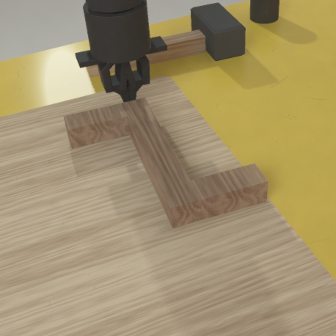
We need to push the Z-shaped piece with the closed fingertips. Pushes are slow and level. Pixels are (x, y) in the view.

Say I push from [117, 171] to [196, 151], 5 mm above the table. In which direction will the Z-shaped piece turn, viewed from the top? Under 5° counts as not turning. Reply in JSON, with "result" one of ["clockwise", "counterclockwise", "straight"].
{"result": "straight"}
